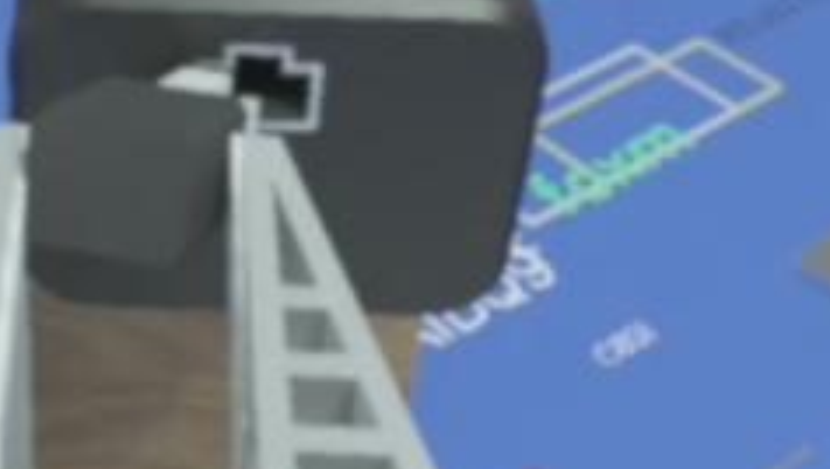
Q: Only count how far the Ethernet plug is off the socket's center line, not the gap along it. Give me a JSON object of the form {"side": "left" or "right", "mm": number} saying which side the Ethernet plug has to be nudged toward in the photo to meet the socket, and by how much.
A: {"side": "right", "mm": 5.8}

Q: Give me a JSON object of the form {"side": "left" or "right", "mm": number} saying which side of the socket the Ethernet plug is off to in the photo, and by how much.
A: {"side": "left", "mm": 5.8}

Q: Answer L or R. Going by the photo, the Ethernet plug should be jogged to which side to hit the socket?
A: R

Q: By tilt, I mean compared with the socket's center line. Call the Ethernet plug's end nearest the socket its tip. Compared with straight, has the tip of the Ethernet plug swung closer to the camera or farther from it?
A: farther

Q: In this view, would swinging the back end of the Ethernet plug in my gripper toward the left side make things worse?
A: Yes

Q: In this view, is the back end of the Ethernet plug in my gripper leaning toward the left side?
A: Yes
